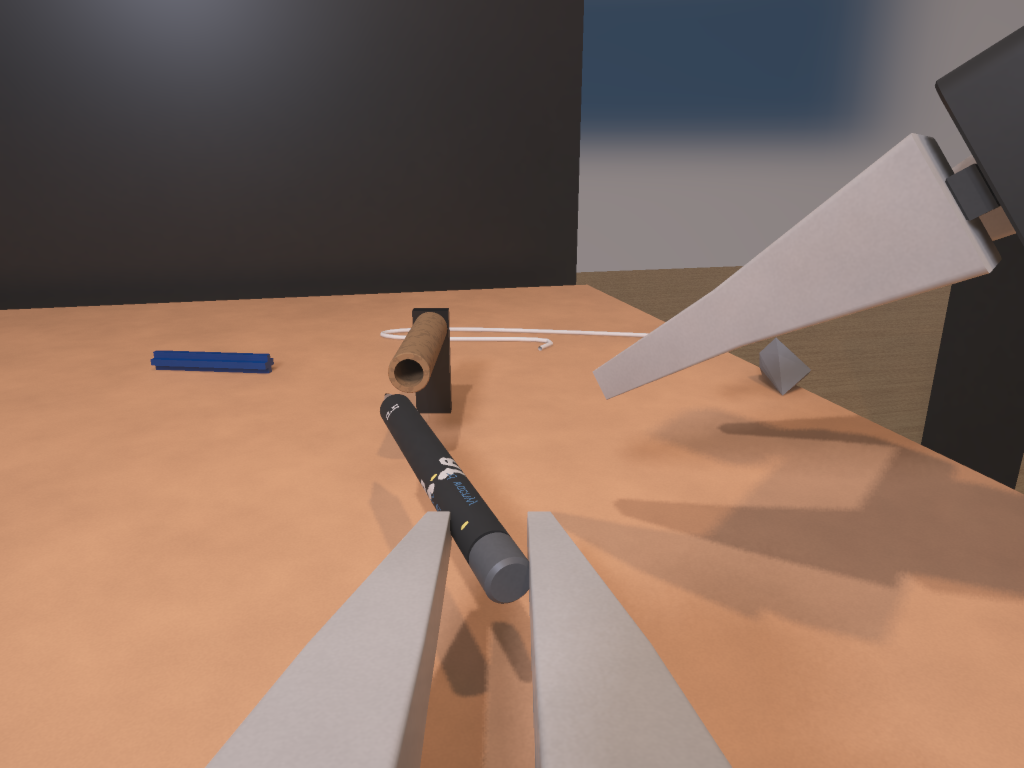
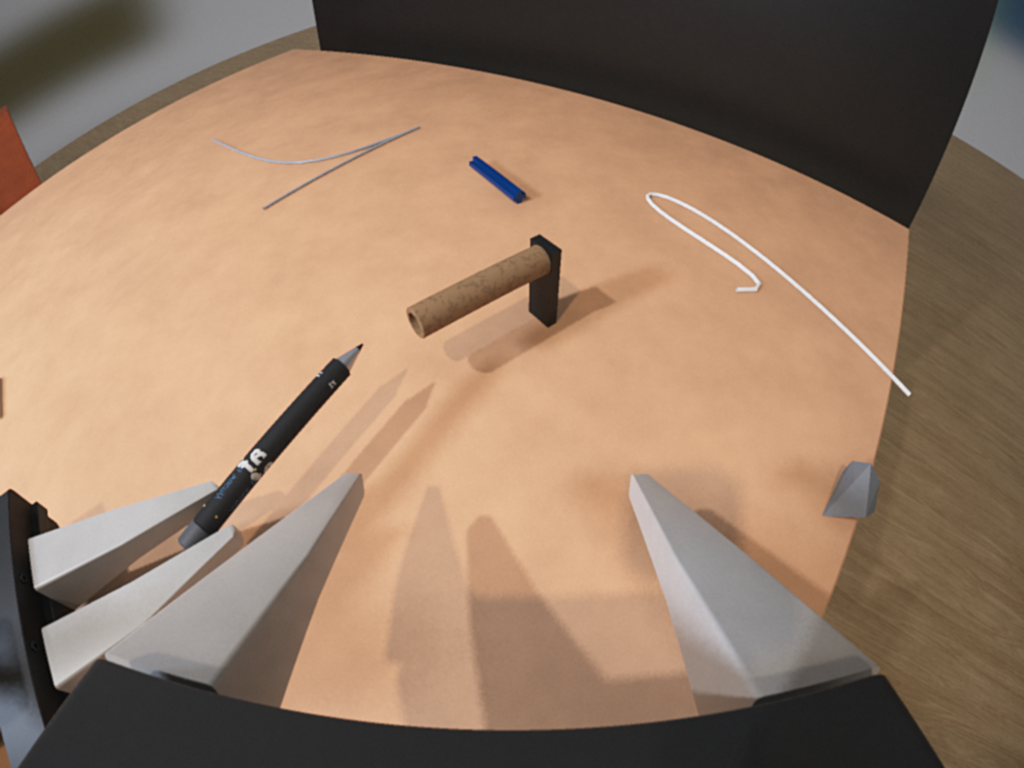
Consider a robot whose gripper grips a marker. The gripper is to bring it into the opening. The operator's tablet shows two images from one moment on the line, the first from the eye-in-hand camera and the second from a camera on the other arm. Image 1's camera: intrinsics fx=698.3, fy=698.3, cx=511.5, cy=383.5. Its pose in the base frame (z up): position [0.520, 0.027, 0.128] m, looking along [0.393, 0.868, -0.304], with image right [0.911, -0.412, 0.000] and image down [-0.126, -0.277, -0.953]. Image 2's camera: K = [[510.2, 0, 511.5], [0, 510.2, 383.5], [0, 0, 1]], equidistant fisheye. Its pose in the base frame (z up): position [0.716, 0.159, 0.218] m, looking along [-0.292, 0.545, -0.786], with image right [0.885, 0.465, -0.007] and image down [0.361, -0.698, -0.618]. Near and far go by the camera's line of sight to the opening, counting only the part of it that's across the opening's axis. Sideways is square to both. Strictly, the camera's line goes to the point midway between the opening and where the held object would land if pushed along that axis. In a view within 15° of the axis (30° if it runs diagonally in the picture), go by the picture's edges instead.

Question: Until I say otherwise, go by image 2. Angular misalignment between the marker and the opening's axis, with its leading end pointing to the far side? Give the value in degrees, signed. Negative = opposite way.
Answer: 14

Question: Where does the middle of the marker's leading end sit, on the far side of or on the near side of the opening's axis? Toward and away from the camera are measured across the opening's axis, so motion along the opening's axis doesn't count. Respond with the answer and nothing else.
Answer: far side

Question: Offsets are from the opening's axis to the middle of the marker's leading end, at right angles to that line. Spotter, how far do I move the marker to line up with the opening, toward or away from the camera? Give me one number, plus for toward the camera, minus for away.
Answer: +3 mm

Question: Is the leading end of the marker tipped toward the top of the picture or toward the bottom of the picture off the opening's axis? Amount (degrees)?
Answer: 17 degrees up

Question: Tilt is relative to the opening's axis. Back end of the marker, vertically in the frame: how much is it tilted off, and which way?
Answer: 17°, down
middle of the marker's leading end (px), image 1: (386, 394)
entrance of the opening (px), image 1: (408, 373)
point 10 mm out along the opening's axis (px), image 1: (405, 380)
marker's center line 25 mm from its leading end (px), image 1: (402, 418)
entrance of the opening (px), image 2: (414, 323)
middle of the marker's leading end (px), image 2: (362, 344)
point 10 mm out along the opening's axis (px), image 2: (397, 332)
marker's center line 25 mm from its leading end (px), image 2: (328, 380)
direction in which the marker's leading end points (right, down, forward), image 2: [0.50, -0.70, 0.51]
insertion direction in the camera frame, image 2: [0.79, -0.49, 0.38]
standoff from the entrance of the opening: 27 mm
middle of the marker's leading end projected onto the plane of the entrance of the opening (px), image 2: (410, 318)
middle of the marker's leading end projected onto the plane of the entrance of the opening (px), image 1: (397, 373)
